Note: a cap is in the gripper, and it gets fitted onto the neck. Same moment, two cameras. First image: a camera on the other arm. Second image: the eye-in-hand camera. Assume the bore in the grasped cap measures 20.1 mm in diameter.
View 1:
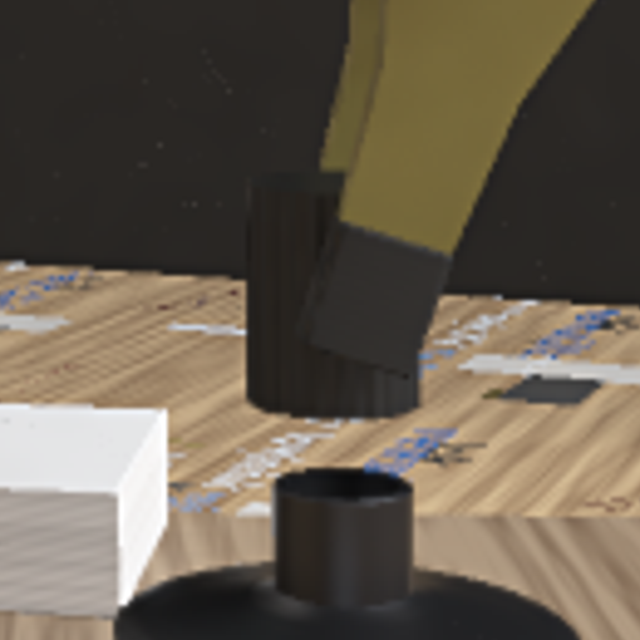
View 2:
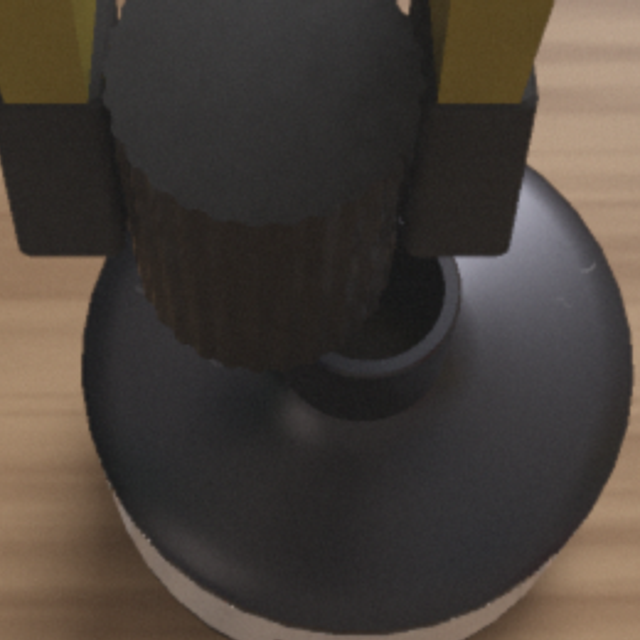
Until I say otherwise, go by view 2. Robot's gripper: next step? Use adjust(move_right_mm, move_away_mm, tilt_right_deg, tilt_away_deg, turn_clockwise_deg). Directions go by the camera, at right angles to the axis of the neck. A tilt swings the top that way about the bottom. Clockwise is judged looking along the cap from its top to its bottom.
adjust(10.4, 0.9, 0, 0, 0)
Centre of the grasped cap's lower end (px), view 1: x=333, y=401
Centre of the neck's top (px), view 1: x=342, y=483
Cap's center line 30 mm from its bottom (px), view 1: x=332, y=191
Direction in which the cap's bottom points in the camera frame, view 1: [0.02, 1.00, 0.10]
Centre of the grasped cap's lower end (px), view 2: x=264, y=251
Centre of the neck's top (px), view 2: x=368, y=287
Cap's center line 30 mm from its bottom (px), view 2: x=263, y=85
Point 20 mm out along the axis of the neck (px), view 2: x=381, y=197
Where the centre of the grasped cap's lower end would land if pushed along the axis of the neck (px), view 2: x=264, y=289
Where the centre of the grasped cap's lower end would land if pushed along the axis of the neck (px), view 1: x=333, y=464
